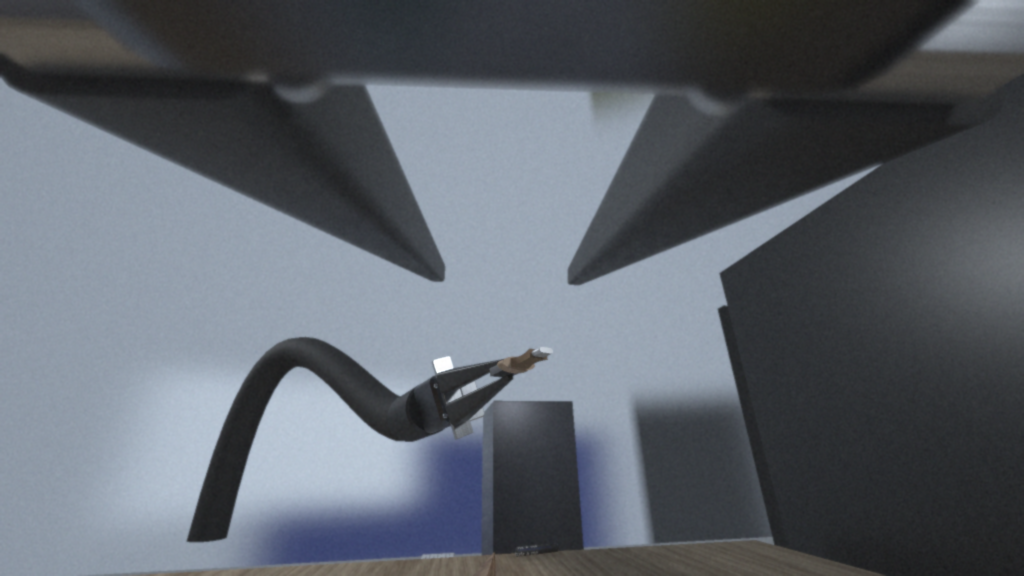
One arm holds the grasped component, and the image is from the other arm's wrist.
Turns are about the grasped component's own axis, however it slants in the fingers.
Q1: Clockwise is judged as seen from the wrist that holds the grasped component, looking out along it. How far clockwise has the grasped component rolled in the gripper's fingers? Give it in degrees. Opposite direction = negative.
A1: -20

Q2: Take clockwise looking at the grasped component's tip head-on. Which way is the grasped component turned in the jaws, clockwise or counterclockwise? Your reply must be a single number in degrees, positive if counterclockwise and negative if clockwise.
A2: -20

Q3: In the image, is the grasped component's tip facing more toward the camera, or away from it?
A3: Toward
